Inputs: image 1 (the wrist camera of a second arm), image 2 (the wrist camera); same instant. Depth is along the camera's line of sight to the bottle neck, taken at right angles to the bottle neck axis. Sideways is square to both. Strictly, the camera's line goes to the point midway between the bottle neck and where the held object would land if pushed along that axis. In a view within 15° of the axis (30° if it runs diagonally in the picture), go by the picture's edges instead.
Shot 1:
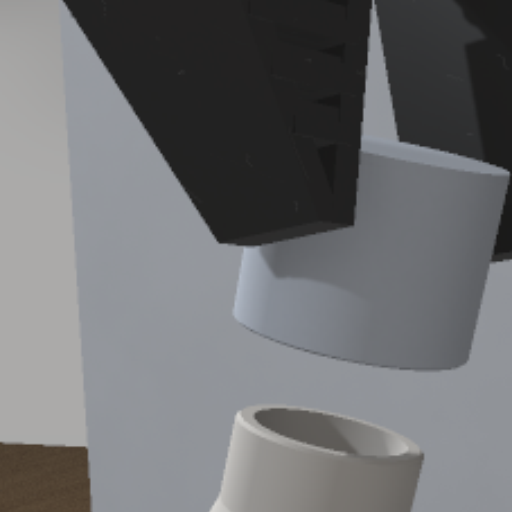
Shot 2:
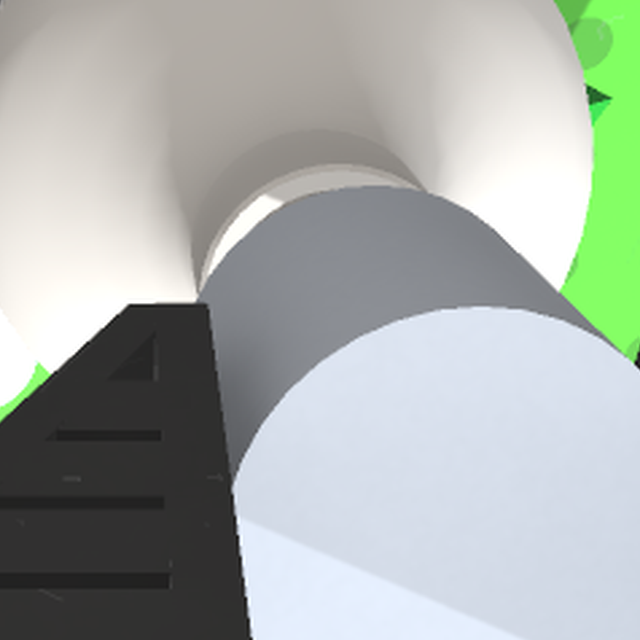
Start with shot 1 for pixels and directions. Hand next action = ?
Swing the held cap's tail end 3° farther from the camera, pivoting on its leading end. Then push it straight on.
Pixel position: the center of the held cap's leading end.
[351, 336]
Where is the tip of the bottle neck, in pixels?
[331, 431]
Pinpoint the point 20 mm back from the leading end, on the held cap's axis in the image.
[385, 164]
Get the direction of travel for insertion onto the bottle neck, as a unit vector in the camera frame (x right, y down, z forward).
[-0.22, 0.93, 0.28]
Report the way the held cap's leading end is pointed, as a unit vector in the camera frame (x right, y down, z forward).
[-0.19, 0.92, 0.33]
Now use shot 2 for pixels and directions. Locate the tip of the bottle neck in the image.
[336, 296]
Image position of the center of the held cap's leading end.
[364, 363]
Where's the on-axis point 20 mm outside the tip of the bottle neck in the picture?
[390, 419]
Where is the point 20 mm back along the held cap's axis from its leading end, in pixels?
[452, 517]
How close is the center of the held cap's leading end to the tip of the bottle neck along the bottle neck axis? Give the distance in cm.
1.16 cm
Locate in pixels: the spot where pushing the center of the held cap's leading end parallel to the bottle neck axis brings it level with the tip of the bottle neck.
[335, 298]
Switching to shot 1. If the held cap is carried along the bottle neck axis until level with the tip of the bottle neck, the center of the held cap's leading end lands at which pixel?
[330, 431]
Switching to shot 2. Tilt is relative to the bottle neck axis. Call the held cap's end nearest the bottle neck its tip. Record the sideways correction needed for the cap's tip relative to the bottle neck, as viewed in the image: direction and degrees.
Right, 3°
